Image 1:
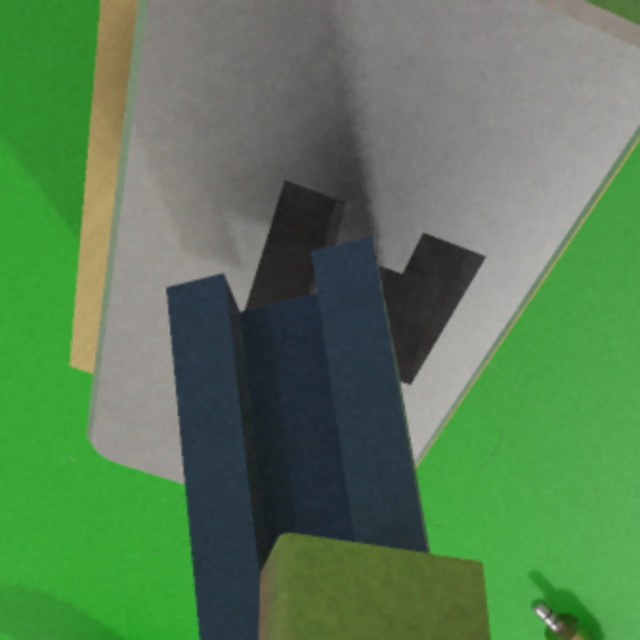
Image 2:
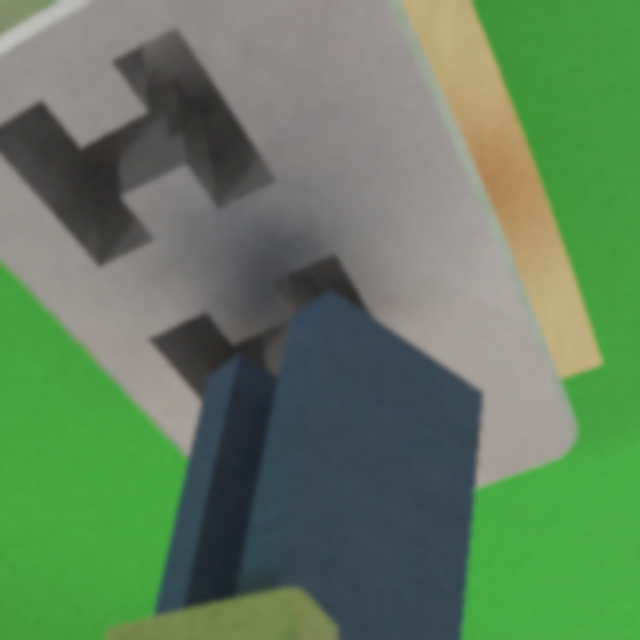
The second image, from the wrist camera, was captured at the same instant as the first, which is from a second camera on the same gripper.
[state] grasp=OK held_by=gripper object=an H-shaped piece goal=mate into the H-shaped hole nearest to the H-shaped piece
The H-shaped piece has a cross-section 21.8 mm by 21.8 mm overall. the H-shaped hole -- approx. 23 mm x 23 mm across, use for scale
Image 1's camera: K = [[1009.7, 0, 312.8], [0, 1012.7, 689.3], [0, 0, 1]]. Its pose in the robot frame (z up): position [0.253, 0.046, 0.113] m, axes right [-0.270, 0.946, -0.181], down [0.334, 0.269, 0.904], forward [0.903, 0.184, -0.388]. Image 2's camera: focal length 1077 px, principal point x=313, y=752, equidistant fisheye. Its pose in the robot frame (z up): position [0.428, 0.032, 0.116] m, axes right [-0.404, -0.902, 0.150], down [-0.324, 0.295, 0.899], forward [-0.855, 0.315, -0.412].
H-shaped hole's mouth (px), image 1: x=354, y=293
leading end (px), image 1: x=290, y=328
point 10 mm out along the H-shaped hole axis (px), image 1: x=339, y=360
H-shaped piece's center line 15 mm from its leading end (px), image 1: x=306, y=443
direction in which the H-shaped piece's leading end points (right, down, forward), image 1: [-0.12, -0.94, 0.31]
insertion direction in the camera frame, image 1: [0.18, -0.90, 0.39]
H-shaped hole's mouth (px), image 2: x=284, y=358
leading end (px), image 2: x=343, y=382
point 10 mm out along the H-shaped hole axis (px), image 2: x=296, y=420
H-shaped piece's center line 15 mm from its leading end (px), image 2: x=324, y=496
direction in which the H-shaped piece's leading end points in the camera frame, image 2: [0.14, -0.95, 0.29]
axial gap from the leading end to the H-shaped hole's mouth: 8 mm
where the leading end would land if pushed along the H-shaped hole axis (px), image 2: x=332, y=336
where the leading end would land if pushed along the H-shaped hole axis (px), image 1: x=303, y=276
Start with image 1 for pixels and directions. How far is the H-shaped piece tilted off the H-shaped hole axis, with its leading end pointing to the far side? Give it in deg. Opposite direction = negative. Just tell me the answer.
-2
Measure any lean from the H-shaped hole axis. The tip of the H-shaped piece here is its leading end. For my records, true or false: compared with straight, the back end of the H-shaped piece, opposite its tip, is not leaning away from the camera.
False
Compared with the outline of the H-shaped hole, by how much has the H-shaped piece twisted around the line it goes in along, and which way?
Anticlockwise, 27°.
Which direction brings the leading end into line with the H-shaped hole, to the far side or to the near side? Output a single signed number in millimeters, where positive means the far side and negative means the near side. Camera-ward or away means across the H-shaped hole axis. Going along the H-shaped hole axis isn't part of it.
0
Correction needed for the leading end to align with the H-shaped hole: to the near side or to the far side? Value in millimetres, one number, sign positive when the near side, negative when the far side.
0
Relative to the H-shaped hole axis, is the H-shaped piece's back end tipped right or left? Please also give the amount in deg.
18° right
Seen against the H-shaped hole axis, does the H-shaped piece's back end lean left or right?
right
